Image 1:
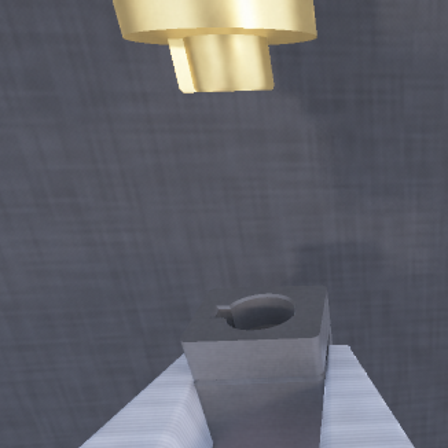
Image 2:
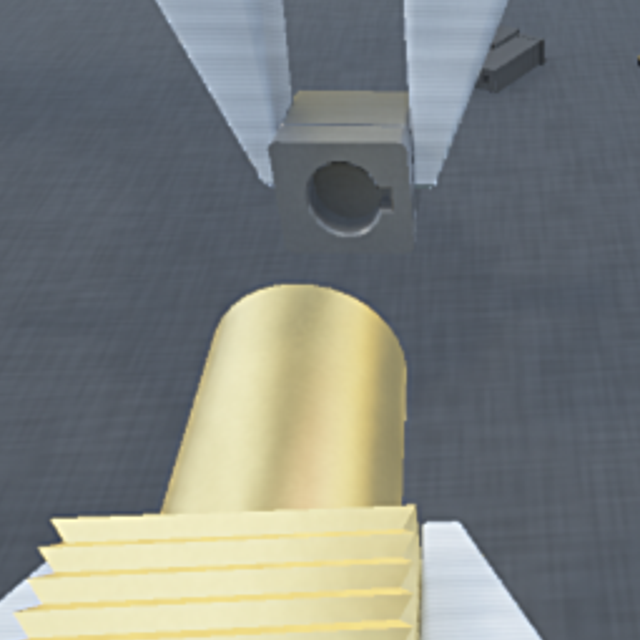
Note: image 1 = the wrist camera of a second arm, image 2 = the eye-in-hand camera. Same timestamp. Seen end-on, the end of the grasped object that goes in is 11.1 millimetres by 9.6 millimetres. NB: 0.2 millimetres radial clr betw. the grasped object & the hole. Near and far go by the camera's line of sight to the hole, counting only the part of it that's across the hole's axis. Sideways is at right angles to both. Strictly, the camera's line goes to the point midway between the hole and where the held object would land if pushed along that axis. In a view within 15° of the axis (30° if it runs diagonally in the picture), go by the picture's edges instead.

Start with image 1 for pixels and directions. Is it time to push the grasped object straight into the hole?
No. Swing the grasped object's rear end 5° toward the viewer, pivoting on its tip. Shift the grasped object 2.0 mm to the left and 5.1 mm toward the viewer. Then slide it straight in.
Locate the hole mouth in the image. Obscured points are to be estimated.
(260, 310)
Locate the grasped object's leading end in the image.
(235, 90)
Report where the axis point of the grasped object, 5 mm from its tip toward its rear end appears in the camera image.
(226, 44)
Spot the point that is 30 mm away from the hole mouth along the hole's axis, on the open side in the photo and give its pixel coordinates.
(216, 83)
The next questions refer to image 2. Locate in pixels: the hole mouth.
(344, 200)
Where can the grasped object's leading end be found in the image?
(316, 341)
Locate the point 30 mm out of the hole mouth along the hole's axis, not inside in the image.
(313, 304)
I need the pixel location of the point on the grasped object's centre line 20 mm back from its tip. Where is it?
(297, 455)
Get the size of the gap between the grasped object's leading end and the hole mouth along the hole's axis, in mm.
28.8 mm
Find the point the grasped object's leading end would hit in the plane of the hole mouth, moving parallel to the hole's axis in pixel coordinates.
(344, 237)
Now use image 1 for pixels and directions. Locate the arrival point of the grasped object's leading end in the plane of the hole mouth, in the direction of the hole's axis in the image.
(271, 293)
